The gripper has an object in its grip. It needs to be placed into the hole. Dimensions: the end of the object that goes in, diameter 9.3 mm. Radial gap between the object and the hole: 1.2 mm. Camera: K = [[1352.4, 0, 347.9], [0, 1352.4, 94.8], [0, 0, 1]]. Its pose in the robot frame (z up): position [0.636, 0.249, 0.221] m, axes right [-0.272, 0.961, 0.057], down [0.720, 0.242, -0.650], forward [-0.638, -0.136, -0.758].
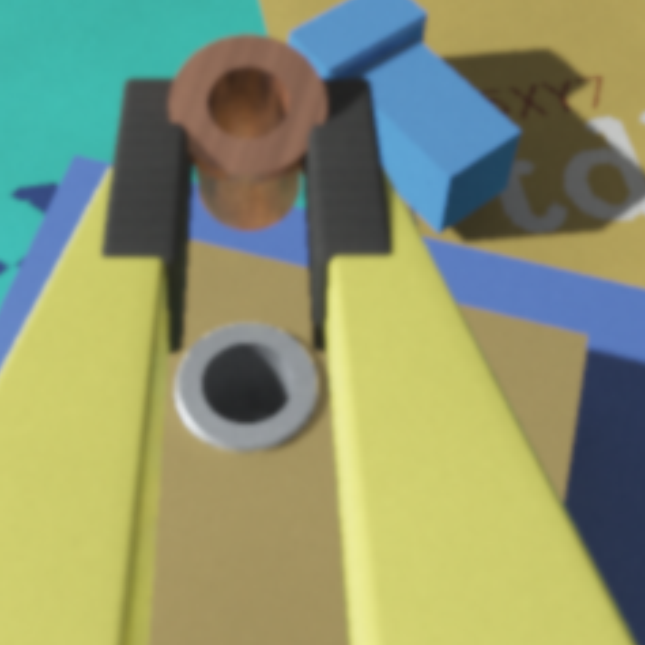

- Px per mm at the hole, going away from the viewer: 7.0
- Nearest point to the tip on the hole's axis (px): (247, 90)
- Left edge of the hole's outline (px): (201, 383)

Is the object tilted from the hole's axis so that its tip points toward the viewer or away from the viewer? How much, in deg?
Away, 13.1 deg

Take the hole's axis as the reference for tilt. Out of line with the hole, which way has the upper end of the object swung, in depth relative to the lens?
Toward the lens

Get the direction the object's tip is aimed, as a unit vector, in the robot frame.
[-0.22, -0.07, -0.97]
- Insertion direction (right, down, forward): [-0.06, 0.65, 0.76]
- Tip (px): (249, 183)
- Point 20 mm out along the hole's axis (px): (247, 299)
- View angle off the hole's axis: 28.6 deg
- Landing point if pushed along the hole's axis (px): (248, 463)
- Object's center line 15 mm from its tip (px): (248, 108)

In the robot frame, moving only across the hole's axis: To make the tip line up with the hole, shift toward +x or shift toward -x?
-x
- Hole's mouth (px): (247, 382)
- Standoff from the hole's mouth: 57.4 mm
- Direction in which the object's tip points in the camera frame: [-0.06, 0.46, 0.89]

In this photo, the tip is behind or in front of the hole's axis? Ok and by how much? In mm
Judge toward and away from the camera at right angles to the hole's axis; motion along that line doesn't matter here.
In front, 11.1 mm

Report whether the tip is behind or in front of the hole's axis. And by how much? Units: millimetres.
In front, 11.1 mm

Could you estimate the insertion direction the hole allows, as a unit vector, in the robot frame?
[0.00, 0.00, -1.00]
